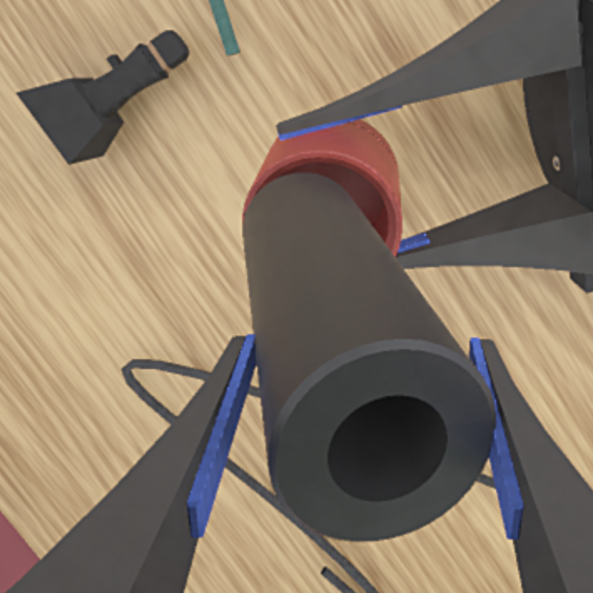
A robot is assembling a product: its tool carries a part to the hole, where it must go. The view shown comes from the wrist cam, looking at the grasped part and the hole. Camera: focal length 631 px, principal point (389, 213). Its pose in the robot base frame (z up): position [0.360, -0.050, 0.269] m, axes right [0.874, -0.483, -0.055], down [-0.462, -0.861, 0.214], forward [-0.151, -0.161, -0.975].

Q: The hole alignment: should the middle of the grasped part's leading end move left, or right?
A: Right

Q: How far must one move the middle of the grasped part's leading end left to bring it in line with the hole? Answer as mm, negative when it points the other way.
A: -4.9

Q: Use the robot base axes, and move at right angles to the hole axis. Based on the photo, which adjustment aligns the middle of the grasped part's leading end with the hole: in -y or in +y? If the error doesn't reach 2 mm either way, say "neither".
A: -y

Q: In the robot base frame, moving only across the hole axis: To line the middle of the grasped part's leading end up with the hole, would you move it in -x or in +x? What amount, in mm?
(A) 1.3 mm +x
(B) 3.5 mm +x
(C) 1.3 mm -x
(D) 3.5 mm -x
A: B

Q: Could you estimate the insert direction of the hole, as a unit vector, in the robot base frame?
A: [0.04, 0.21, -0.98]

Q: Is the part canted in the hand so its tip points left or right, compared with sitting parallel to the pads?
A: Left

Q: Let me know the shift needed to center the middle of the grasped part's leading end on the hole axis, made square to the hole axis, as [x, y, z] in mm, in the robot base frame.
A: [3.5, -3.4, -0.6]

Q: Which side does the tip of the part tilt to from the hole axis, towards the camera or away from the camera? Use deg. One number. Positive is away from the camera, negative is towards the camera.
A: +10

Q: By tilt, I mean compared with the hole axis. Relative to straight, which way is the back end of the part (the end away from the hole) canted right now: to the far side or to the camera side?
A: Camera side

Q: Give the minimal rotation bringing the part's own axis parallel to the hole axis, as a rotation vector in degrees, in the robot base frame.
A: [-1, -15, -3]

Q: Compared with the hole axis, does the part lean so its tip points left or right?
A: Left
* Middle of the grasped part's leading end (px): (302, 229)
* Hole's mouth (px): (322, 227)
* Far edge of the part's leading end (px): (292, 283)
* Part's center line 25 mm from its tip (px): (316, 265)
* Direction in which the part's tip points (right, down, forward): [-0.25, -0.29, 0.92]
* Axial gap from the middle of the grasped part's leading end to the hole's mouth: 4.1 mm
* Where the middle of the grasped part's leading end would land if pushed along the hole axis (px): (304, 222)
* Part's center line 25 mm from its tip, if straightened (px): (289, 279)
